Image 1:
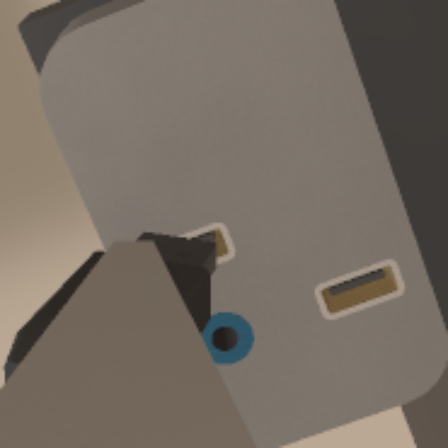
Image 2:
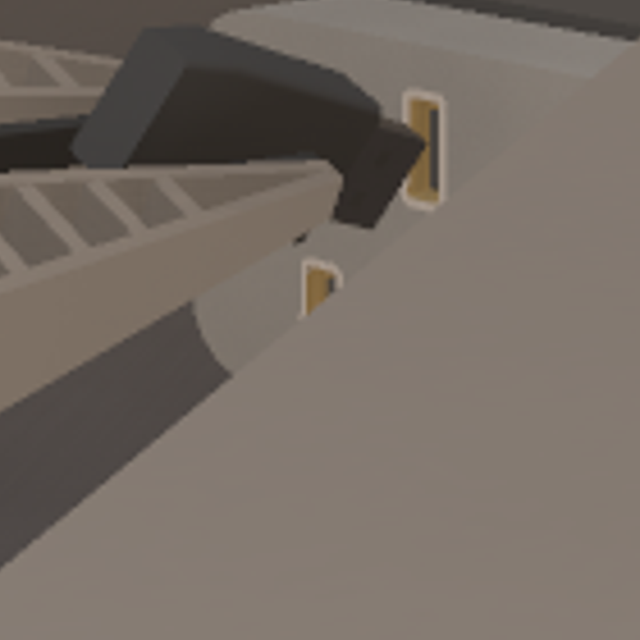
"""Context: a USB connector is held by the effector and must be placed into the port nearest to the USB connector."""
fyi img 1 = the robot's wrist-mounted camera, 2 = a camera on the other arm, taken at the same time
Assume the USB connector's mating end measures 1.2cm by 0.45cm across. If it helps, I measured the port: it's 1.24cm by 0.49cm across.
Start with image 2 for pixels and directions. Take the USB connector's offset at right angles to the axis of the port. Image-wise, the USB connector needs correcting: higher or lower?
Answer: Higher
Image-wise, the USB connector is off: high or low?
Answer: Low
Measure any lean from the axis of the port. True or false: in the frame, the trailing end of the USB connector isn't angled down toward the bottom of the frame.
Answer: True
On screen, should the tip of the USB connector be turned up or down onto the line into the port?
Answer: up
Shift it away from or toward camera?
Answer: Away
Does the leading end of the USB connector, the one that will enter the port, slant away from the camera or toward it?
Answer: away
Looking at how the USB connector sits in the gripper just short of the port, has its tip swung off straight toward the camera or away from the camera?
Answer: Its tip has swung 10.1° away from the camera.
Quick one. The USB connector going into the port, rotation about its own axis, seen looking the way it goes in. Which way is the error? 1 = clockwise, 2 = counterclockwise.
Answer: 1
